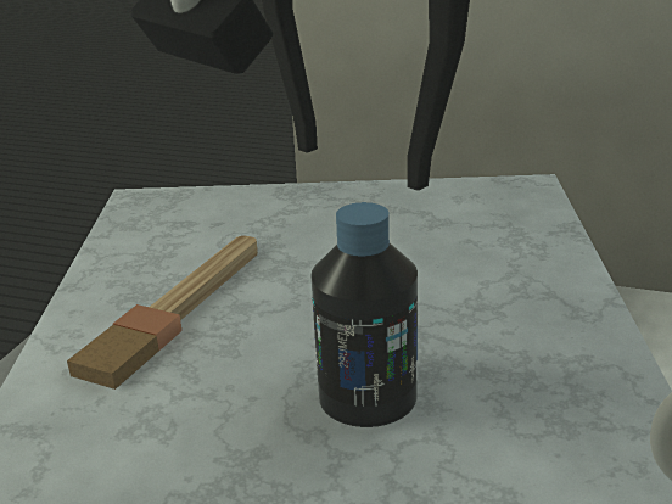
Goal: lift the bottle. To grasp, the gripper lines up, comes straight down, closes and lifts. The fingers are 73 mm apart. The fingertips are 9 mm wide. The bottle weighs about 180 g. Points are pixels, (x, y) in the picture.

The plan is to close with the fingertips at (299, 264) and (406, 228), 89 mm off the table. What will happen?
It slips out as the fingers close.
